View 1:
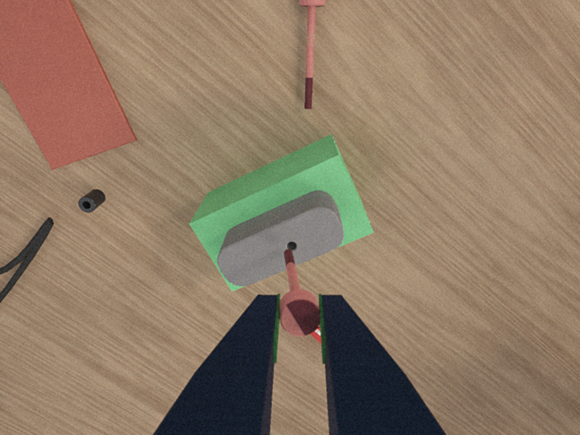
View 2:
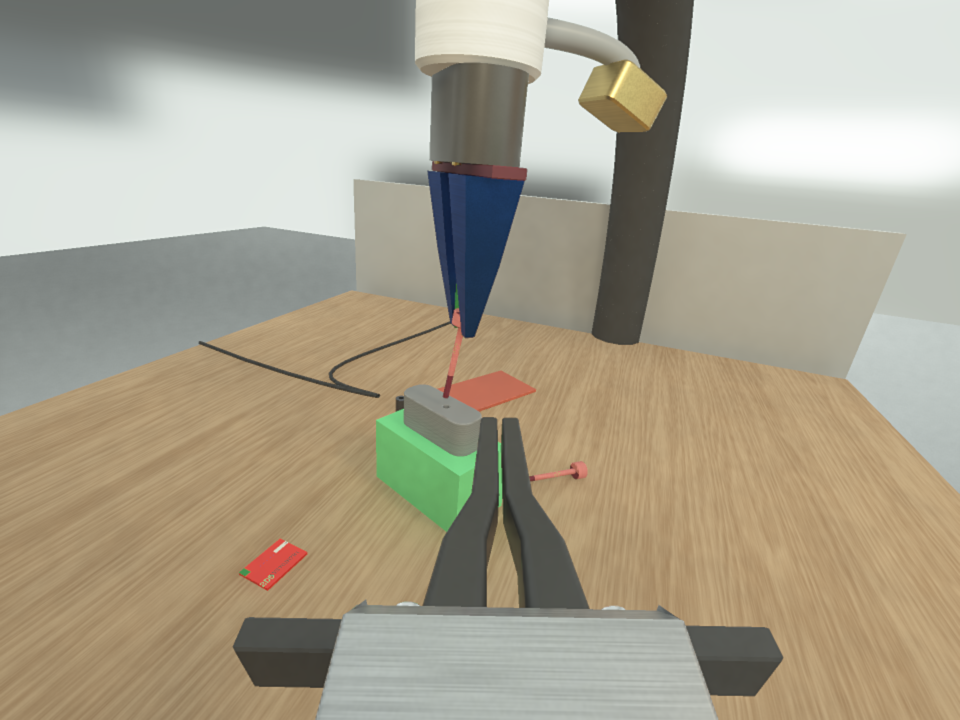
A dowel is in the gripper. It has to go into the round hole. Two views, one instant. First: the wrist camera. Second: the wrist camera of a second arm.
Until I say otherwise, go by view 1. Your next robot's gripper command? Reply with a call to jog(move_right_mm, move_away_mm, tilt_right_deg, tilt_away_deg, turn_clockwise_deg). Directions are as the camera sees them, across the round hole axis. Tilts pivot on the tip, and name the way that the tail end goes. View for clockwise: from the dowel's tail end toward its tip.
jog(1.6, -0.3, -5, 8, 0)
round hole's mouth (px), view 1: [291, 246]
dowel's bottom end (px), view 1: [288, 253]
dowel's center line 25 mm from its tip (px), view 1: [291, 272]
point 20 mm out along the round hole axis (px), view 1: [291, 265]
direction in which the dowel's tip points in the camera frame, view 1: [-0.07, -0.26, 0.96]
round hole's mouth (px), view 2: [446, 406]
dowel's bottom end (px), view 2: [445, 396]
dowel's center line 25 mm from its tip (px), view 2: [452, 366]
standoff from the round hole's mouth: 7 mm
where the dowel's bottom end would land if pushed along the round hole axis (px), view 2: [445, 405]
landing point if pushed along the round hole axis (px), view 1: [288, 246]
